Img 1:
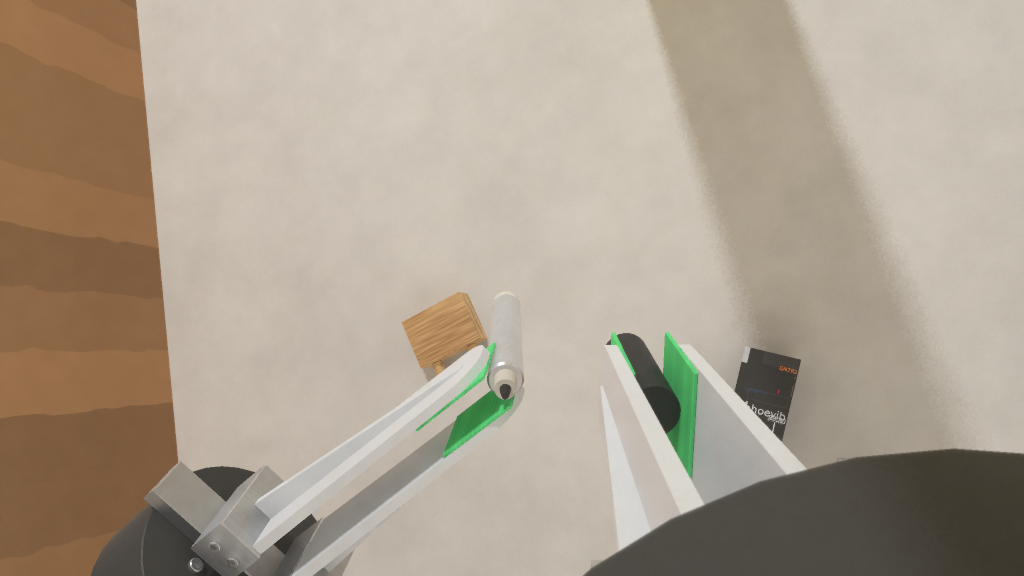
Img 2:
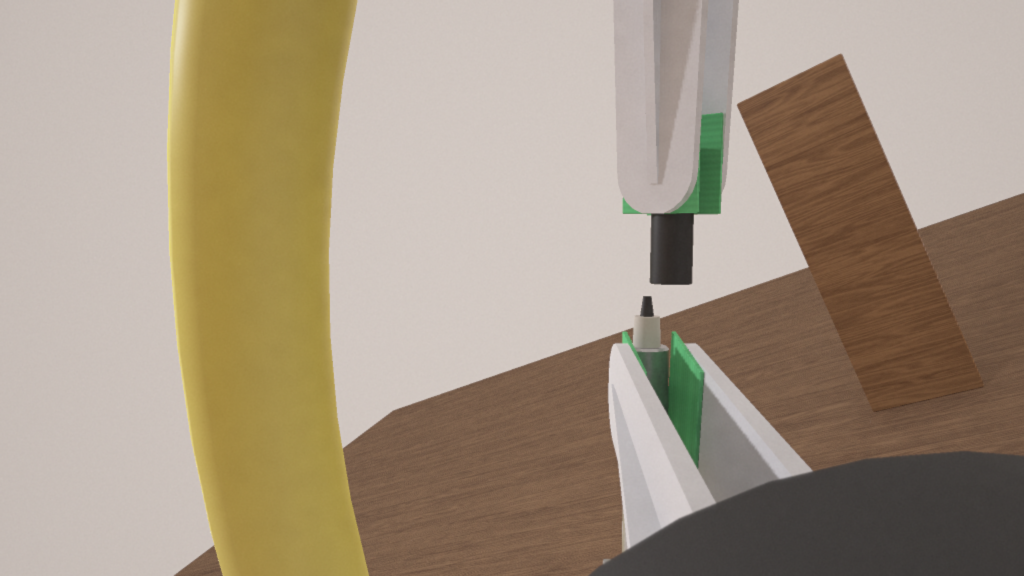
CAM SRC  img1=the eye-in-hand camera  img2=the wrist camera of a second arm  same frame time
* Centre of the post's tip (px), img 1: (505, 396)
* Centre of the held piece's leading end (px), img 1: (625, 353)
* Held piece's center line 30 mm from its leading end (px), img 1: (645, 395)
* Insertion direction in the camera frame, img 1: [0.00, -0.24, 0.97]
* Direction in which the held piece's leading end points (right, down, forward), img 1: [-0.01, -0.24, 0.97]
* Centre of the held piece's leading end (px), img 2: (670, 283)
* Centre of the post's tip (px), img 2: (647, 296)
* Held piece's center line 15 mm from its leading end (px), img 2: (672, 231)
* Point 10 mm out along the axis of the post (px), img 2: (647, 255)
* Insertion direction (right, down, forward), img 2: [0.00, 1.00, 0.08]
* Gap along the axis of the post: 0.7 mm
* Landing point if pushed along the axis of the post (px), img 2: (670, 286)
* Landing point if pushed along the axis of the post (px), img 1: (624, 352)
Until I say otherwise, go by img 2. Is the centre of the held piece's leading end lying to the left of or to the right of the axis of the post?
Right
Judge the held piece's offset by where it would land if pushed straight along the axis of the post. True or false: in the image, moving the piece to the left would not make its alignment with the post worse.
True
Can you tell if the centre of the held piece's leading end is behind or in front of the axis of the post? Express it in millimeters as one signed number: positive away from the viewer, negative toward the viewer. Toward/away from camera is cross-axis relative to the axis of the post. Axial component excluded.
34.2
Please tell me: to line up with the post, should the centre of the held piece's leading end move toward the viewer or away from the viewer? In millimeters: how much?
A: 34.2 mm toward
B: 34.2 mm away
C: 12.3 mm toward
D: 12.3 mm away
A
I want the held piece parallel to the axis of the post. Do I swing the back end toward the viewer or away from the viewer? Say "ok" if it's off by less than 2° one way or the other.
ok
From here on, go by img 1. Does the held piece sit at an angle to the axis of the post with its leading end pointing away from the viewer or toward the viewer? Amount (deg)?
Toward, 0.1°
